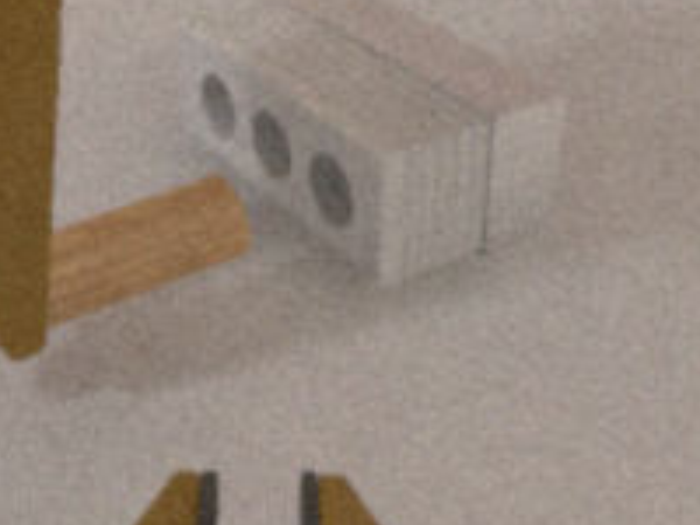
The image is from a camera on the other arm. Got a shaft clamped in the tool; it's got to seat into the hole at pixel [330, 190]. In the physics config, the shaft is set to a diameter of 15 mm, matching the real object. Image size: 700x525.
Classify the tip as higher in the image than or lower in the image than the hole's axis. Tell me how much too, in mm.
2 mm higher
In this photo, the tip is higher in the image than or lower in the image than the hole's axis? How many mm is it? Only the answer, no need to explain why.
2 mm higher
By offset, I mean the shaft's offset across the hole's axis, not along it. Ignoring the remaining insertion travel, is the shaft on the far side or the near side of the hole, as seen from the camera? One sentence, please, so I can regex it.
It is on the near side.
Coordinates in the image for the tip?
(227, 214)
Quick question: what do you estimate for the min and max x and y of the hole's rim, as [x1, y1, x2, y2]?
[308, 151, 353, 228]
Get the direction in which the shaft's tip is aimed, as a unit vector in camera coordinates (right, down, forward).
[0.86, -0.35, 0.37]
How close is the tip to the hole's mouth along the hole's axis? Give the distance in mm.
26 mm
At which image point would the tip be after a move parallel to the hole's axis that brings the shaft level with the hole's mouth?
(350, 172)
